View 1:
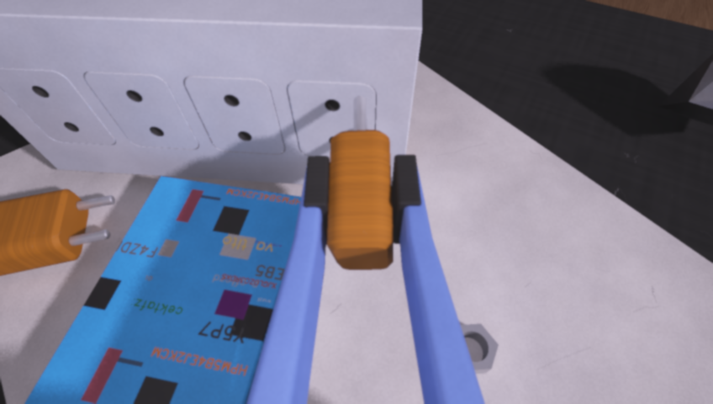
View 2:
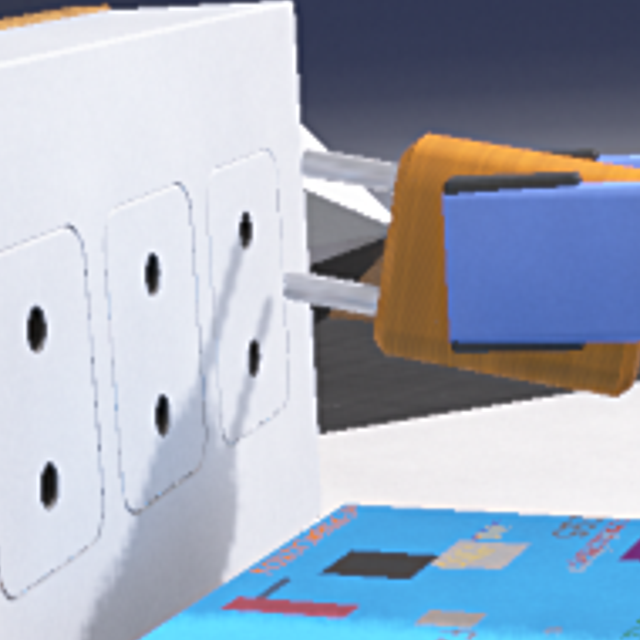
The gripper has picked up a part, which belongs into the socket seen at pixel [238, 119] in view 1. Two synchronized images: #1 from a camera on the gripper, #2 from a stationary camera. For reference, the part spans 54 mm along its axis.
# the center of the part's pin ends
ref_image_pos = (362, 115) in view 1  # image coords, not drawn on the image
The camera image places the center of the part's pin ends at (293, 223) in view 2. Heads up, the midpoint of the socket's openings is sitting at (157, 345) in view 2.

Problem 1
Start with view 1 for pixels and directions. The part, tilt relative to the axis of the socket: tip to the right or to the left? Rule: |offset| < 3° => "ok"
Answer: left

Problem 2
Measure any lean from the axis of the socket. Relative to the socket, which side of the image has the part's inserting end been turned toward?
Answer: Left

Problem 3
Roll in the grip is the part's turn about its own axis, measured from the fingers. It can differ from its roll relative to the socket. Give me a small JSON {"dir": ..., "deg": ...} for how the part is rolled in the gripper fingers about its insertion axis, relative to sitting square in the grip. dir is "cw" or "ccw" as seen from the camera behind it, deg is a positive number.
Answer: {"dir": "ccw", "deg": 3.9}

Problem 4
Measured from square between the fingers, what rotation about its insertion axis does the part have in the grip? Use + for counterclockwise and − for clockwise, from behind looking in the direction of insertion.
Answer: 3.9°

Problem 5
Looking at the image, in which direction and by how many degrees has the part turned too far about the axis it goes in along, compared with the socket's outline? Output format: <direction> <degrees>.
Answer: counterclockwise 3.2

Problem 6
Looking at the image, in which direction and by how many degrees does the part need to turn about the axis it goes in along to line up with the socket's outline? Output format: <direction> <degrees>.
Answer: clockwise 3.2

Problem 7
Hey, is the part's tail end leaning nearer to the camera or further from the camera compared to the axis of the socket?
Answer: further

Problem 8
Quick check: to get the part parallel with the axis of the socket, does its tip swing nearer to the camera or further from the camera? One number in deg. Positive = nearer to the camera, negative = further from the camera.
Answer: -9.7

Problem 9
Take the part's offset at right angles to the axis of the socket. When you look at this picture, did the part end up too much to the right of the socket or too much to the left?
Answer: right

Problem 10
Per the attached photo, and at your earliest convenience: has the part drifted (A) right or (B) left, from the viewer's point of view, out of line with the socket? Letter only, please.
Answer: A

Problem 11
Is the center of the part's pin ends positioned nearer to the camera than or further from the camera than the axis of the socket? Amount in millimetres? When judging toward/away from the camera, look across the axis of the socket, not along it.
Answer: nearer, 24 mm
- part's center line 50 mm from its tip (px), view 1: (362, 248)
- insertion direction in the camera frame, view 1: [0.09, -0.82, 0.56]
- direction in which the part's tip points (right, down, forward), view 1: [0.00, -0.92, 0.38]
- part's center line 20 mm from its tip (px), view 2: (424, 247)
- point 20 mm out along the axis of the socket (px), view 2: (301, 345)
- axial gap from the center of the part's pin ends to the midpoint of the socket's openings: 4 mm
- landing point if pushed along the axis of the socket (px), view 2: (270, 224)
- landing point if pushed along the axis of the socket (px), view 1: (363, 108)

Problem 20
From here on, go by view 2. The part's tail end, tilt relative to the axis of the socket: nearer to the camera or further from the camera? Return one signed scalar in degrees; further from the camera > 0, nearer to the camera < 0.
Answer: 6.7

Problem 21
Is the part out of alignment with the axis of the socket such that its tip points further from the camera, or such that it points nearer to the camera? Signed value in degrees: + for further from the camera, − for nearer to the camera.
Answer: -6.7

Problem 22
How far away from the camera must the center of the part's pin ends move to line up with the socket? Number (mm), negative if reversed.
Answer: -47

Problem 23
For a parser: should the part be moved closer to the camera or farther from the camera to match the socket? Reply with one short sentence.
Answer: It should be moved closer to the camera.
